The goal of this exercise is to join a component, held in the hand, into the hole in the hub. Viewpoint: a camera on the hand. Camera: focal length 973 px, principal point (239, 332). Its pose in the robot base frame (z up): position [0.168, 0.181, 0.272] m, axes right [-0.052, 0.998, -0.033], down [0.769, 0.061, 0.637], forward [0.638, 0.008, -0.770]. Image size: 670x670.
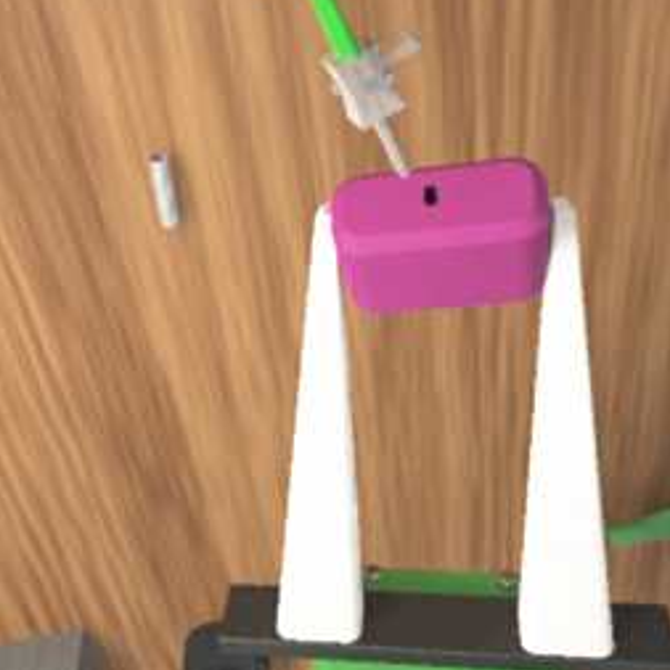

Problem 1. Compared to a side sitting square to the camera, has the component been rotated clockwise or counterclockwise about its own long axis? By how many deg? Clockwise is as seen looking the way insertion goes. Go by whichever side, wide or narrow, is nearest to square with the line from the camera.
Hard to tell from this view: somewhere between 15 deg clockwise and 20 deg counterclockwise. I'd look again from closer, or from another side.

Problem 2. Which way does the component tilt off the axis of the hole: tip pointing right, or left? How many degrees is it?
13 deg right

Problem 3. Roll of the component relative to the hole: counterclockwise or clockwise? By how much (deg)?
Can't tell exactly from this view: somewhere between 16 deg counterclockwise and 51 deg counterclockwise. A closer look or another angle would help.

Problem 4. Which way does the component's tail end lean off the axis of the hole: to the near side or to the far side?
far side

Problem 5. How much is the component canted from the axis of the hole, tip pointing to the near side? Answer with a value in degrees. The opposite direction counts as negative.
+30

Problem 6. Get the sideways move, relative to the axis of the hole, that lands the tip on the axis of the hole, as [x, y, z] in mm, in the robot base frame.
[-1.0, 3.2, 0.1]

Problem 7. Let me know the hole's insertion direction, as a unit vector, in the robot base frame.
[0.86, 0.29, -0.41]

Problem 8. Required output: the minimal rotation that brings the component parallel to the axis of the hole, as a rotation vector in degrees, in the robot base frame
[-15, 27, -12]

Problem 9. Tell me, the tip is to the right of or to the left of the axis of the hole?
left
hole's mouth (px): (430, 195)
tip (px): (405, 174)
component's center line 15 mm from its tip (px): (367, 92)
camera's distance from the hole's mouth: 16.6 cm
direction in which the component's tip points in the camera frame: [0.47, 0.75, 0.46]
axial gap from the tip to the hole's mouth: 7.5 mm
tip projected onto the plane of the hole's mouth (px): (410, 199)
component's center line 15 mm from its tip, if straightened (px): (394, 116)
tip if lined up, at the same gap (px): (426, 170)
